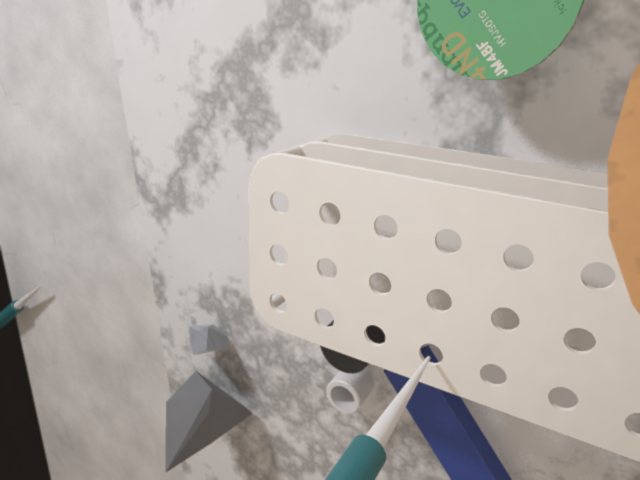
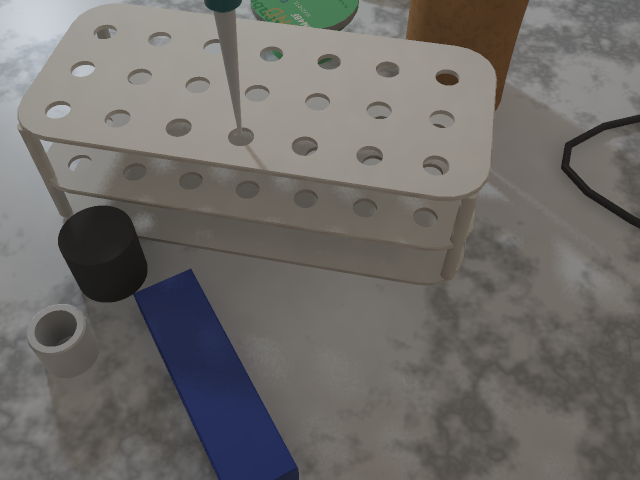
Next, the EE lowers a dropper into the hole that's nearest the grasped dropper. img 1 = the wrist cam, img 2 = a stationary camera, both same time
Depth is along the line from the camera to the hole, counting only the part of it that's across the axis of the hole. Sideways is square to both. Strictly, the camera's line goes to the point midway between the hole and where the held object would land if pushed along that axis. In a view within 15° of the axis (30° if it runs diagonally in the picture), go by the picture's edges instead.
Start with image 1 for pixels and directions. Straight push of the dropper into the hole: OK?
Yes. It's lined up and straight, so push it straight in.
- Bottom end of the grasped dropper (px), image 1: (428, 357)
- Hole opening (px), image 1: (430, 354)
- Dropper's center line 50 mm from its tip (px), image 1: (369, 450)
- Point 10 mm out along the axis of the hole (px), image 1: (421, 369)
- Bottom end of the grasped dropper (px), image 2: (240, 133)
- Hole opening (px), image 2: (241, 136)
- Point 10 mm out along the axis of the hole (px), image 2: (238, 114)
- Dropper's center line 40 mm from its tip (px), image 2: (227, 32)
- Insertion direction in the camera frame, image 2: [-0.01, 0.59, 0.81]
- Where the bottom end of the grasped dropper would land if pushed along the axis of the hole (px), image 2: (240, 137)
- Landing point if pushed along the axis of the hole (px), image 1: (430, 355)
